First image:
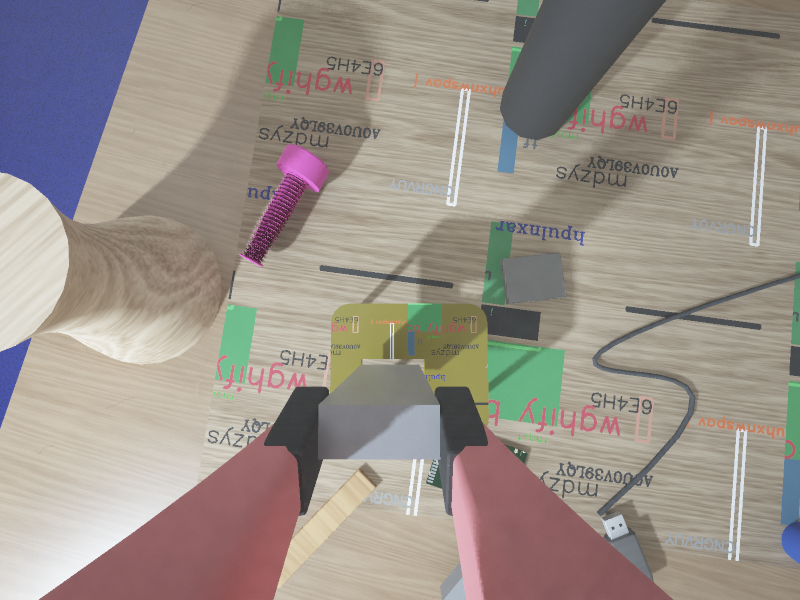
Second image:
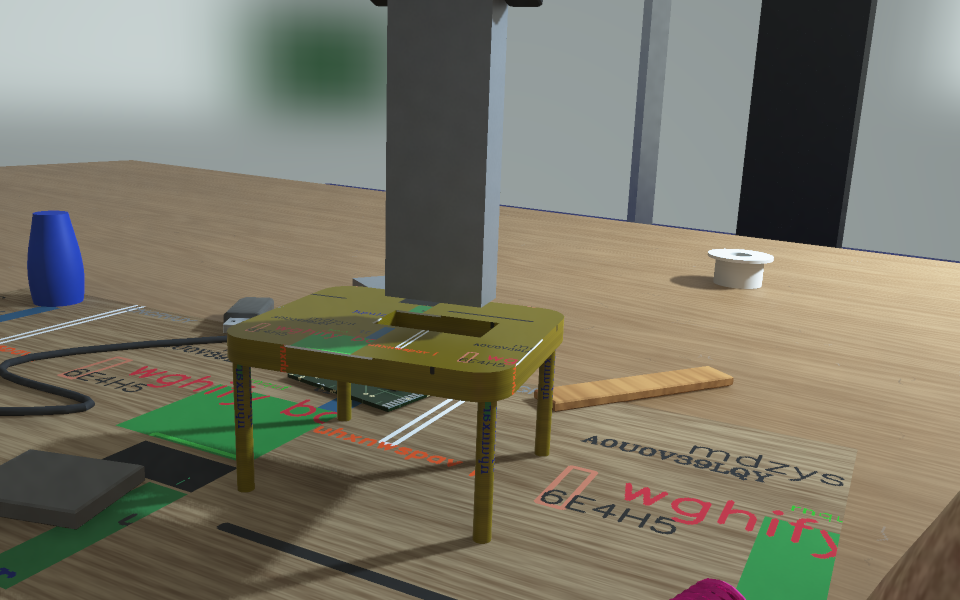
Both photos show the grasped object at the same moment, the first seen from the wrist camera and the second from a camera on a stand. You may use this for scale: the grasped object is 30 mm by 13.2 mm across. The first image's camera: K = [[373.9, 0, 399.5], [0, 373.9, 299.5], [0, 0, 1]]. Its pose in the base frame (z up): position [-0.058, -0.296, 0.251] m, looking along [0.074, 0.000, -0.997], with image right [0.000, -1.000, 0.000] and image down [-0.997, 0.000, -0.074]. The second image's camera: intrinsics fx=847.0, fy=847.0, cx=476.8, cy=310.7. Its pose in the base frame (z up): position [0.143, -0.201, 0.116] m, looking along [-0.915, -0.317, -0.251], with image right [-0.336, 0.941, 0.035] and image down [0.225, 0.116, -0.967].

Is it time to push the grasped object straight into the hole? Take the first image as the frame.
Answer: Yes. It's lined up and straight, so push it straight in.
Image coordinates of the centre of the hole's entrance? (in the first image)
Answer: (392, 375)
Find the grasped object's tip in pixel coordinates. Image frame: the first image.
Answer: (390, 377)
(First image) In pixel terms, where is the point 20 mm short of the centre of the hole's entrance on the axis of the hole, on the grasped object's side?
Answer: (391, 380)
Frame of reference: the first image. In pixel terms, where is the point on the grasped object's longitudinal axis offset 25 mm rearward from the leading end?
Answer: (388, 384)
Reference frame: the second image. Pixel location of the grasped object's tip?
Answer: (440, 297)
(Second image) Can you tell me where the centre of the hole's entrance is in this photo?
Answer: (436, 323)
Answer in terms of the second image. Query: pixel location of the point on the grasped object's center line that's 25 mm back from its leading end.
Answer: (442, 212)
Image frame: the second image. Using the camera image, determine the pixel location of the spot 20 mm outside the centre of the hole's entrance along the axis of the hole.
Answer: (437, 257)
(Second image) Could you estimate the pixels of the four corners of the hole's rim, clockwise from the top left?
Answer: (371, 323), (396, 309), (499, 323), (480, 337)
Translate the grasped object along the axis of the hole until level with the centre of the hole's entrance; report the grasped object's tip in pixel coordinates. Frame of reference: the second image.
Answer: (439, 323)
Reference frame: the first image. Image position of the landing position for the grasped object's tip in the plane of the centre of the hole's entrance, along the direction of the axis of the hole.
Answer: (390, 375)
